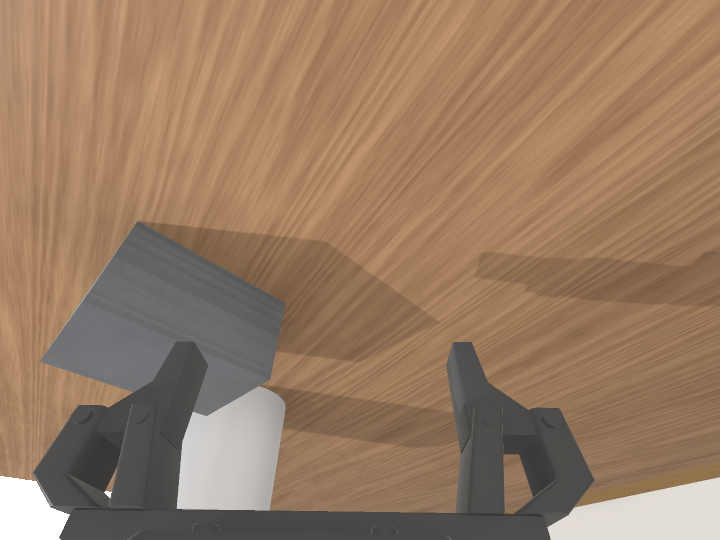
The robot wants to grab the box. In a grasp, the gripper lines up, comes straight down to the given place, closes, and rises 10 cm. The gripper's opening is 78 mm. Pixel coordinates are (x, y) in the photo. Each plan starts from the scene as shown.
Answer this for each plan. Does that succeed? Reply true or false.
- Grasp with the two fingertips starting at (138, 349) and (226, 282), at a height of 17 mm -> true
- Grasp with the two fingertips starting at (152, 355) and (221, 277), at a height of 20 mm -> true
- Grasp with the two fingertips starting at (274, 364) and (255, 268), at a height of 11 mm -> false
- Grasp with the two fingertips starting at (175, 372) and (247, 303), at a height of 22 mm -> true
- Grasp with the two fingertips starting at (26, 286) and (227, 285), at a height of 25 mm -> false
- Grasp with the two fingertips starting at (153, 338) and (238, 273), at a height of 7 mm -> true
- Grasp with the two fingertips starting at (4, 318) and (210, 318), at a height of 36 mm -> false
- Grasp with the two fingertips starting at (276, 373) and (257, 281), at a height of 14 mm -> false
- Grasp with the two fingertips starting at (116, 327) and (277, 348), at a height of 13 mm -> false
